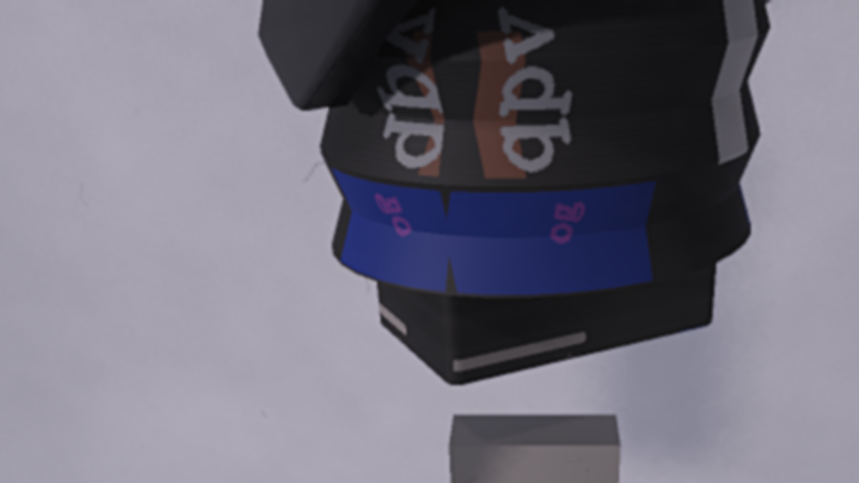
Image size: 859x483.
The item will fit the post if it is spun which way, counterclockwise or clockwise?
clockwise

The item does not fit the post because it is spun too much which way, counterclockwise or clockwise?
counterclockwise

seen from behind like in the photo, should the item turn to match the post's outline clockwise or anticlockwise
clockwise

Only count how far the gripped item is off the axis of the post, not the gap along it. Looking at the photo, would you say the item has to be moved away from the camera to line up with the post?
Yes

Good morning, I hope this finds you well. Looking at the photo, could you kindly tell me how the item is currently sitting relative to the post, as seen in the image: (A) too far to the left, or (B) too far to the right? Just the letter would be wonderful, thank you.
B

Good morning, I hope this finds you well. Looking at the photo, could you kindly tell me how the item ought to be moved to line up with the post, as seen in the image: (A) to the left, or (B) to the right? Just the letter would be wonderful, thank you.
A

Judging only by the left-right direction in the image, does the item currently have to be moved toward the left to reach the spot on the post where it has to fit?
Yes
